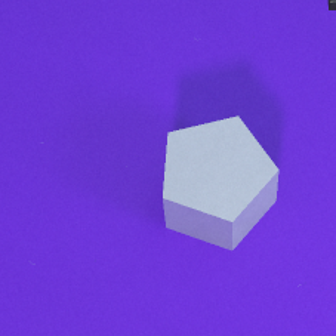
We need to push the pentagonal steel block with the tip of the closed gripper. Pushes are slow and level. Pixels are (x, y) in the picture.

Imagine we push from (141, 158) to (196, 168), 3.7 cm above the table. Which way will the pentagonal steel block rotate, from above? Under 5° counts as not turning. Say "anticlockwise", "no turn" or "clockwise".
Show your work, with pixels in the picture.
In the picture, it goes mostly right.
The center of mass is at (216, 183). Projected to the push's height, it's at (216, 172).
The push's line passes through the center of mass.
Pushing right, through the center of mass, slides it with almost no turn.
Answer: no turn
